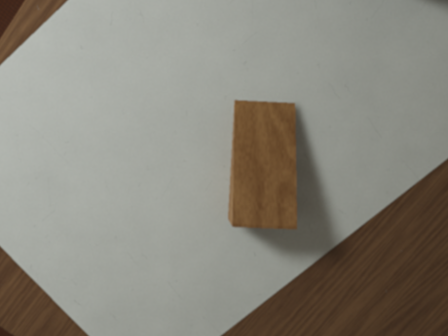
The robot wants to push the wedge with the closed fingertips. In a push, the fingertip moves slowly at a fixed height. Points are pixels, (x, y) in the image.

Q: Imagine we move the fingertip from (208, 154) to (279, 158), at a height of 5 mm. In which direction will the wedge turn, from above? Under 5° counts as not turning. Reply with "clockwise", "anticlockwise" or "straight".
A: clockwise

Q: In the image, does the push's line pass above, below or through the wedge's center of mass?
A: Above it

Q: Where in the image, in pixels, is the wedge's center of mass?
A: (261, 179)

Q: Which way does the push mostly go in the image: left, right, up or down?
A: right
